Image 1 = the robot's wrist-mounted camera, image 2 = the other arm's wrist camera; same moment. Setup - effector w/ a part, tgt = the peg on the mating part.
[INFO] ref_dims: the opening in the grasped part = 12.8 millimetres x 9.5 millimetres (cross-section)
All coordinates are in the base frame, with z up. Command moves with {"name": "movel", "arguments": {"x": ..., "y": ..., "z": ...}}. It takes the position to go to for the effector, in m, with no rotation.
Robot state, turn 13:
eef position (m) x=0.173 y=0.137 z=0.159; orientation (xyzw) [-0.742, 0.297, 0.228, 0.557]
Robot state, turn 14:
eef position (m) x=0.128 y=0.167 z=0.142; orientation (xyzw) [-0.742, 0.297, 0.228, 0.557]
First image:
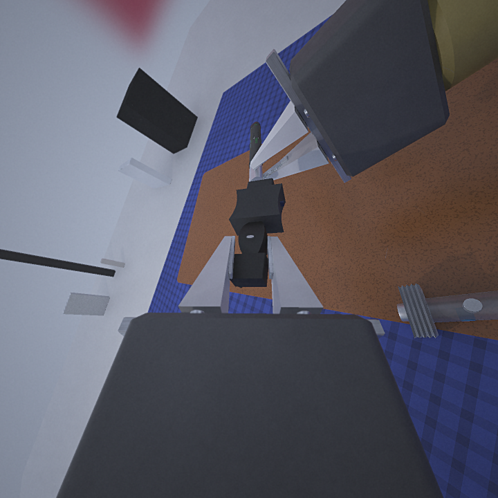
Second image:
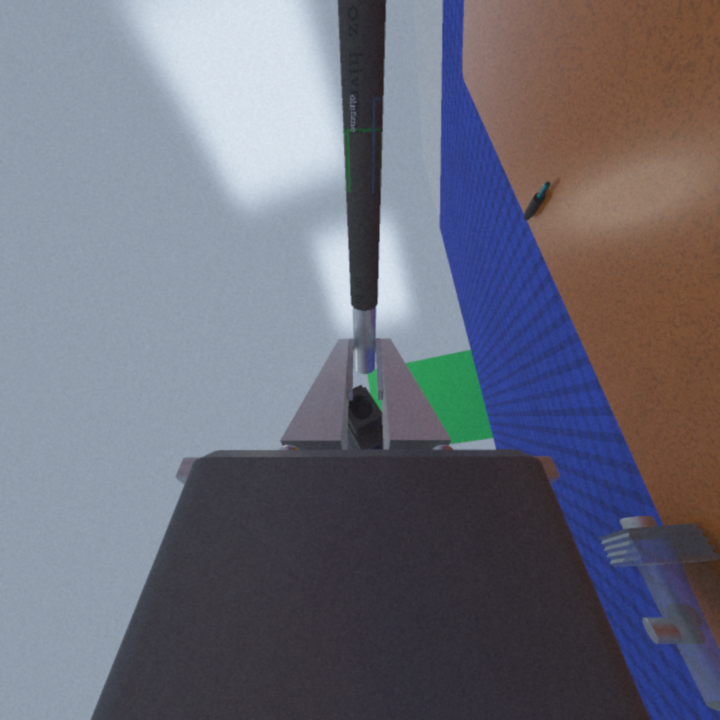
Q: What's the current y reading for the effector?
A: 0.167
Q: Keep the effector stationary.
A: {"name": "movel", "arguments": {"x": 0.128, "y": 0.167, "z": 0.142}}
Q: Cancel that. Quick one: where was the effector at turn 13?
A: x=0.173 y=0.137 z=0.159
